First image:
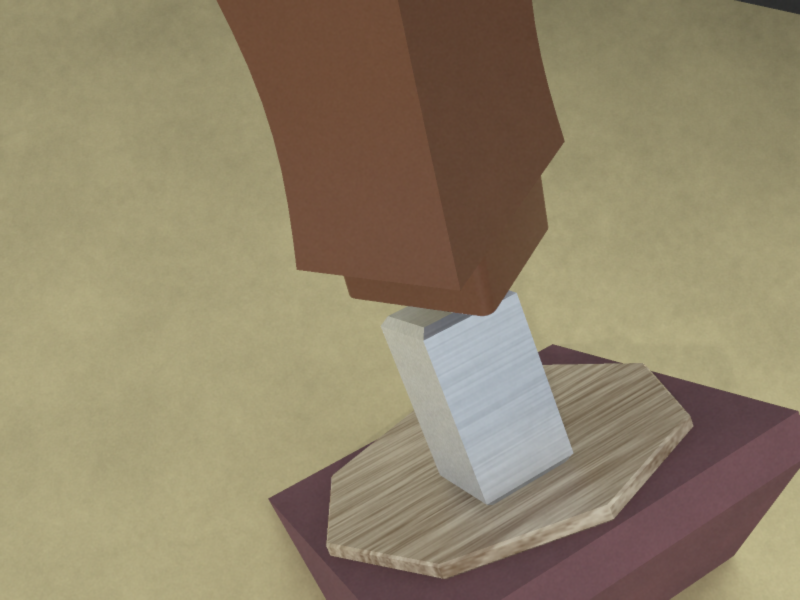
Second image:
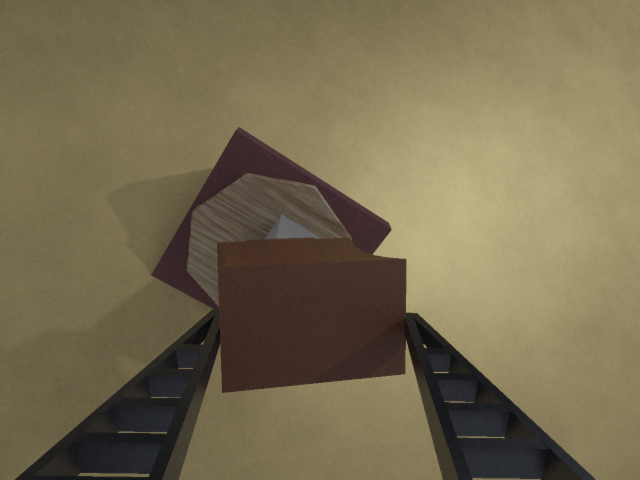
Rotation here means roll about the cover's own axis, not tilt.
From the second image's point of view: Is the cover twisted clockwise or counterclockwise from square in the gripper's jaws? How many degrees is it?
counterclockwise, 2°

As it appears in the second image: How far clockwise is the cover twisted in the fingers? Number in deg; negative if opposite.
-2

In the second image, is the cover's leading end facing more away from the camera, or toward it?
away
